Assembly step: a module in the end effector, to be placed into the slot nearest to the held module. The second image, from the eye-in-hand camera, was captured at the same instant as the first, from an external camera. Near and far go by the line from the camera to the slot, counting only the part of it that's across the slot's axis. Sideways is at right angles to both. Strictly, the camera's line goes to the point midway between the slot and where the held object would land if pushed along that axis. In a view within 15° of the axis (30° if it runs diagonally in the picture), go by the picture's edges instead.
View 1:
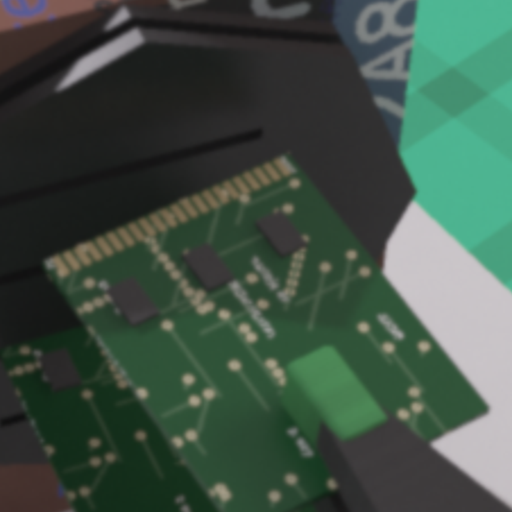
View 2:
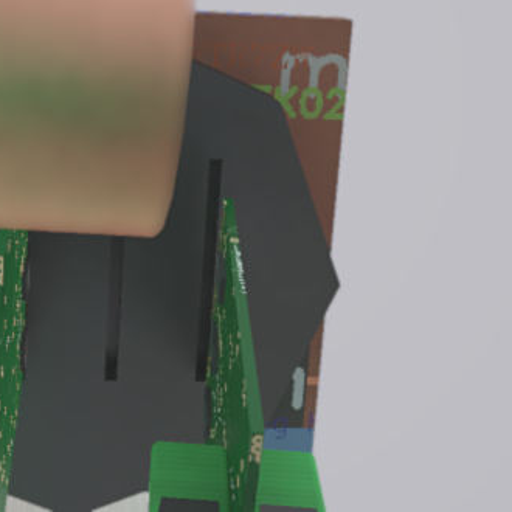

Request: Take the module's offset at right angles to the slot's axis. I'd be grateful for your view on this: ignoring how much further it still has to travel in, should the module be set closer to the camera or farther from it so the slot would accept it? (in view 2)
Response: closer
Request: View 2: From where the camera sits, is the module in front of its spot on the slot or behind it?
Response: behind
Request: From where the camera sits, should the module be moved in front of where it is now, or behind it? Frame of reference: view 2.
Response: in front
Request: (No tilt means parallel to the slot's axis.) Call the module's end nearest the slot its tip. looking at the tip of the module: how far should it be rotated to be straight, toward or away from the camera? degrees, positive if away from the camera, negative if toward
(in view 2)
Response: +7°
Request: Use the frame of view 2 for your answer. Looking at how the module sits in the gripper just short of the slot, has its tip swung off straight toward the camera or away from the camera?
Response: Its tip has swung 7° toward the camera.
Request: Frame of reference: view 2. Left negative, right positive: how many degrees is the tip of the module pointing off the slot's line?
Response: 10°
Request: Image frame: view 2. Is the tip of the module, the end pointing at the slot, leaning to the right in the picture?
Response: Yes
